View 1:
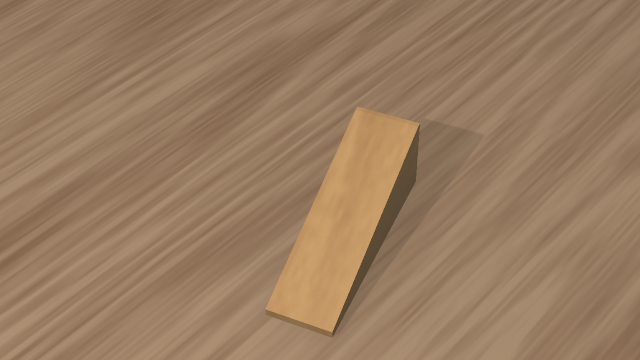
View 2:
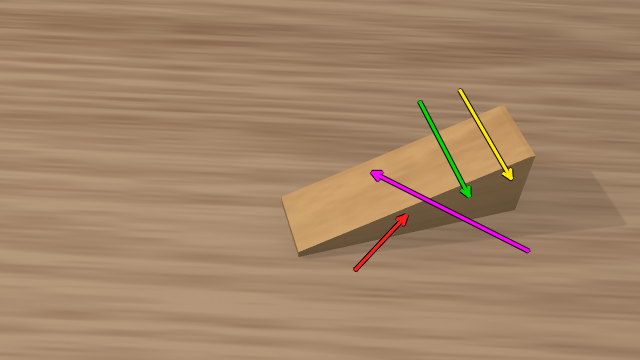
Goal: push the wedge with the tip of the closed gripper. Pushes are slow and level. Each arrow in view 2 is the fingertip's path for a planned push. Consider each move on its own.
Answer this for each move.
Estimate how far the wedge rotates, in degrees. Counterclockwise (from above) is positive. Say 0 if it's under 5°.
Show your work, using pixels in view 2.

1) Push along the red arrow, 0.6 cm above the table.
Center of mass: [430, 182]
Path: [355, 269] to [405, 216]
The line of the push goes through the center of mass.
The fingertip meets that side 55° from head-on, so it slides along it, and the force ends up left of the center of mass.
That turns it clockwise.
Answer: -16

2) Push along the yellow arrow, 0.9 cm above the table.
Center of mass: [430, 182]
Path: [460, 90] to [511, 178]
Looking along the push, its line passes 3.0 cm left of the center of mass.
Pushing on the left turns it clockwise.
Answer: -29
